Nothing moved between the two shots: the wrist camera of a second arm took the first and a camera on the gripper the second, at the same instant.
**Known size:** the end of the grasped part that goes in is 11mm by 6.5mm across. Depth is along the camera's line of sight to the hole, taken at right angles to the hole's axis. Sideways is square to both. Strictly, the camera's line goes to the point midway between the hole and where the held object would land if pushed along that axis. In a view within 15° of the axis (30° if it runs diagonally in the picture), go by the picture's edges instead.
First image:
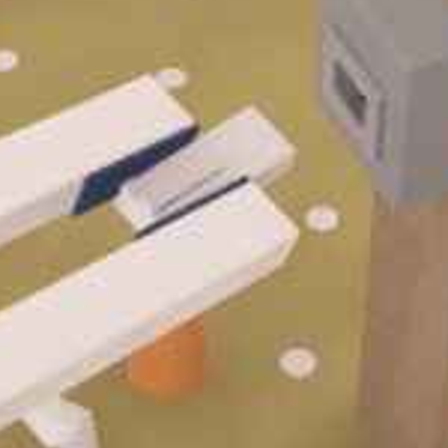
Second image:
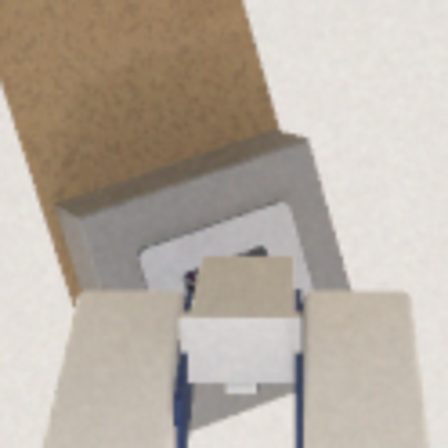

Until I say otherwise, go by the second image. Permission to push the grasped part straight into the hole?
No. Tilt the grasped part's rear end 14° toward the top of the picture and 13° further from the camera, pivoting on its leading end. Twist it 16° anticlockwise, as seen from its rear end. Shift the grasped part 1.2 mm toward the bottom of the picture and 3.3 mm further from the camera. Then push it straight in.

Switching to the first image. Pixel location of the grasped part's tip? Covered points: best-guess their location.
[270, 137]

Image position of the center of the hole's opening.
[349, 93]

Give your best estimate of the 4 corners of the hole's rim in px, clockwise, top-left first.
[335, 56], [365, 98], [363, 130], [333, 88]

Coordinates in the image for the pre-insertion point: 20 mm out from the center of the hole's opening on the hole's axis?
[238, 126]

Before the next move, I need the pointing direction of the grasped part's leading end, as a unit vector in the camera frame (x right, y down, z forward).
[0.72, -0.52, 0.47]

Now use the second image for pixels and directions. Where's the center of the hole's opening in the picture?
[230, 284]

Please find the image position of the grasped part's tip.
[248, 283]

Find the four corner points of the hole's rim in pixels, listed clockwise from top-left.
[180, 274], [265, 244], [279, 295], [196, 325]

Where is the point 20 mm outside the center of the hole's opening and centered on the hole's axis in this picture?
[280, 312]

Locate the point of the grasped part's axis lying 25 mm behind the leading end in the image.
[241, 344]

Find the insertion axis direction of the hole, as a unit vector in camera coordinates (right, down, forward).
[-0.32, -0.16, 0.94]

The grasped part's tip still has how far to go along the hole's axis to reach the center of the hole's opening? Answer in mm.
14.9 mm

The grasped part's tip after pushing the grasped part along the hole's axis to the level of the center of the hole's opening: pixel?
[213, 264]

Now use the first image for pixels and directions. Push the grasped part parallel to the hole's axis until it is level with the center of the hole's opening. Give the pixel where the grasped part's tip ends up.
[352, 113]

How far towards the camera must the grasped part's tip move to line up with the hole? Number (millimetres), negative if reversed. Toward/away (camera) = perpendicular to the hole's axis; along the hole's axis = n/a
1.4
